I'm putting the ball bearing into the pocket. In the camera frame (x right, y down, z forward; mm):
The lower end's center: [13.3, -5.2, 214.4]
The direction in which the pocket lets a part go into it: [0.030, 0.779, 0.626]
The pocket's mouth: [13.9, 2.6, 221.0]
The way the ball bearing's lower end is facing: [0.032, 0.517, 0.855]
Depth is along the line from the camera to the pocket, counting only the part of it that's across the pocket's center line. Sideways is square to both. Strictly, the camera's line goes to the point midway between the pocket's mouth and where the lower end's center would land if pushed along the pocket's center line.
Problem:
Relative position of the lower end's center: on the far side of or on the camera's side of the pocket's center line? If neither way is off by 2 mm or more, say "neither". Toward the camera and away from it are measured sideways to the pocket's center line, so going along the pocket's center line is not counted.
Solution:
neither
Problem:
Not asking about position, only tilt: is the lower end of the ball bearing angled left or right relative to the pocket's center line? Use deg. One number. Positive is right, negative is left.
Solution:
-1
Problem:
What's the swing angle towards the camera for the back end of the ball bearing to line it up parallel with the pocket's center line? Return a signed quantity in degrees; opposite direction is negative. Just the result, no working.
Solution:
-20
